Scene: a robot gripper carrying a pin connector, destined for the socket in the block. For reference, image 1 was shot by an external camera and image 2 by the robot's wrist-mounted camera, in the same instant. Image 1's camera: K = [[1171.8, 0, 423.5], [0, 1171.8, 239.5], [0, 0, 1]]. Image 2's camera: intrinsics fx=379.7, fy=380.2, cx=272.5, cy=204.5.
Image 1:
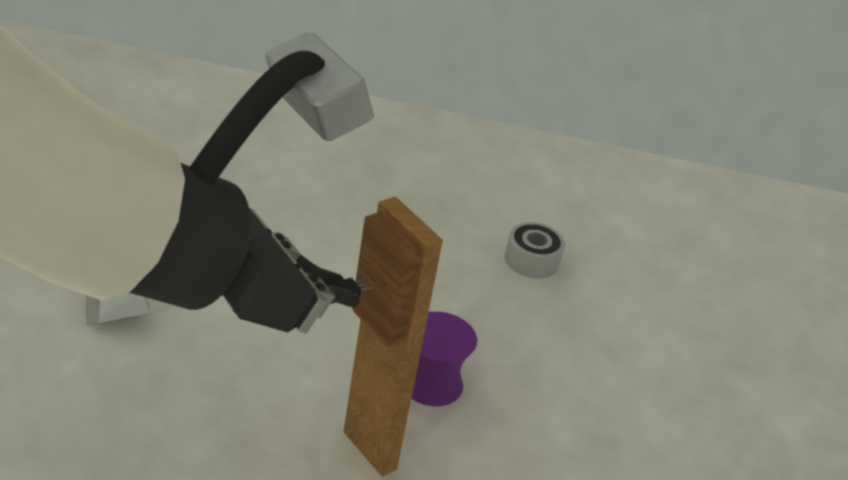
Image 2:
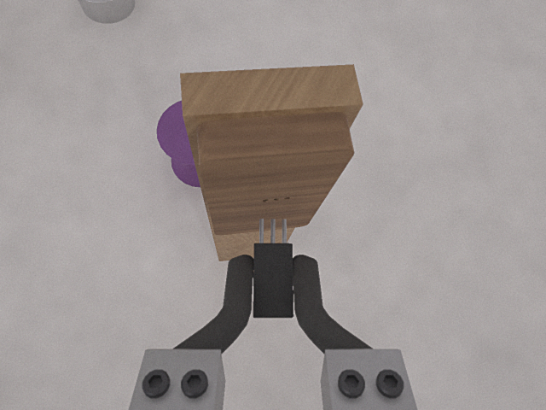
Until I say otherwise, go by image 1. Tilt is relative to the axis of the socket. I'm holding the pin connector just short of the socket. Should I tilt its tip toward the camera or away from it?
Away from the camera.
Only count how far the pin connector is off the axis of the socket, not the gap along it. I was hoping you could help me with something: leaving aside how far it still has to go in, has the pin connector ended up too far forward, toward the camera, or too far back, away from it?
back
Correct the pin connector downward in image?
Yes
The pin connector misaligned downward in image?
No
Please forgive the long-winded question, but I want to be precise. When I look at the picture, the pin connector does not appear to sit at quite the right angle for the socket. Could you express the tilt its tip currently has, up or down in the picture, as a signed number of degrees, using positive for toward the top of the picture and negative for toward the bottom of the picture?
-5°
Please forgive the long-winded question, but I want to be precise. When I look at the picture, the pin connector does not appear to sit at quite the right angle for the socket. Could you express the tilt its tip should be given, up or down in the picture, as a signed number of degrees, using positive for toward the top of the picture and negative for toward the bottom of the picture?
+5°
